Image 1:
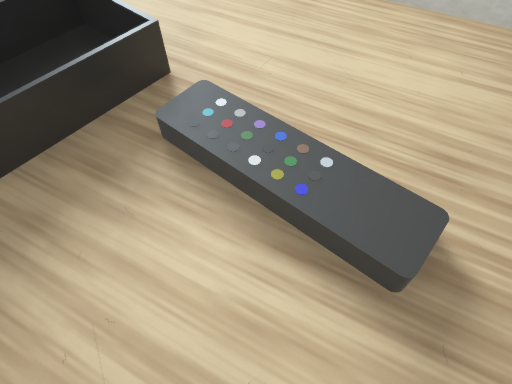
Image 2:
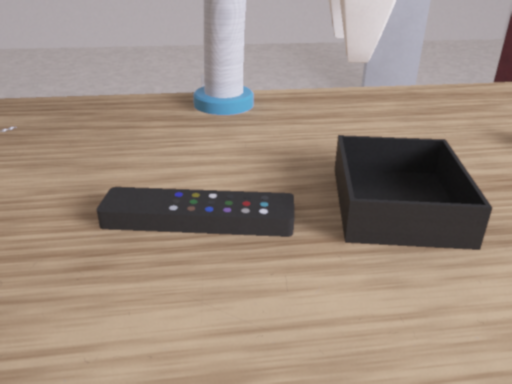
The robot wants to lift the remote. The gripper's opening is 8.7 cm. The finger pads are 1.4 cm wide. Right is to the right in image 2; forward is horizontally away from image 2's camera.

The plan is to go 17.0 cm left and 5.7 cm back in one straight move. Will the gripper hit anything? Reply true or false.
false
